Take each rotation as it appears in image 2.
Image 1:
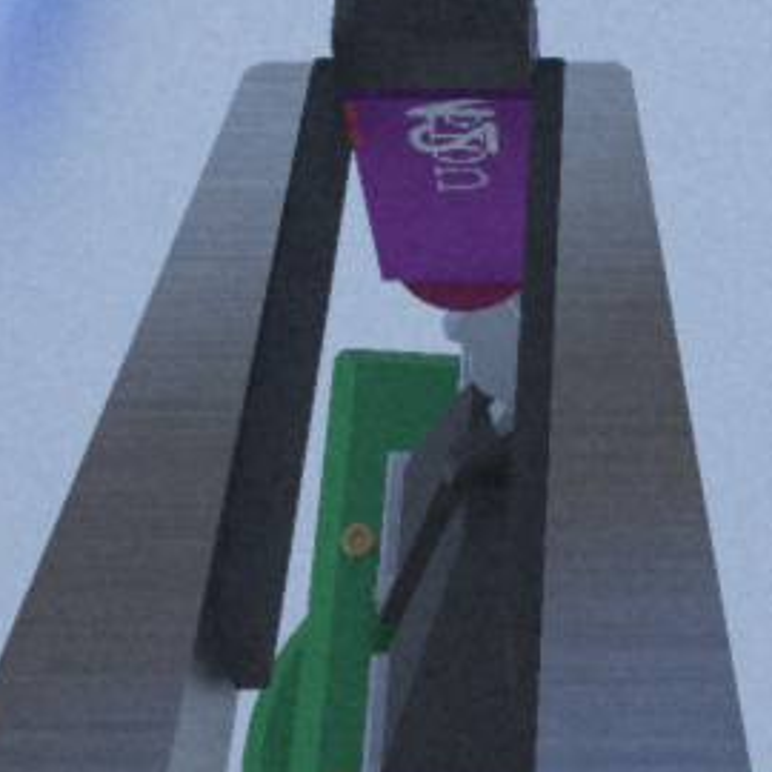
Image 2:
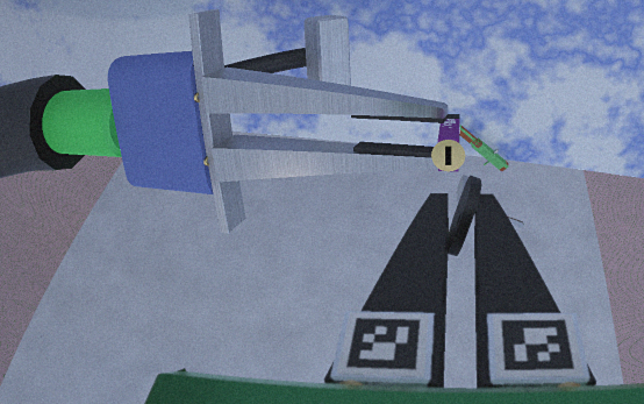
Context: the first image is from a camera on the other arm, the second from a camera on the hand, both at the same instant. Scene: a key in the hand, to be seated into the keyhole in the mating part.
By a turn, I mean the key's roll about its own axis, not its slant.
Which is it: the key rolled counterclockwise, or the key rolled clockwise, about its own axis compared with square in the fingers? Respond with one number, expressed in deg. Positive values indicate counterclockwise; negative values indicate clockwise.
-19

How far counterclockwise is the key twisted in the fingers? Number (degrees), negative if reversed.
-19

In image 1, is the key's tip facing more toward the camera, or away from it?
toward
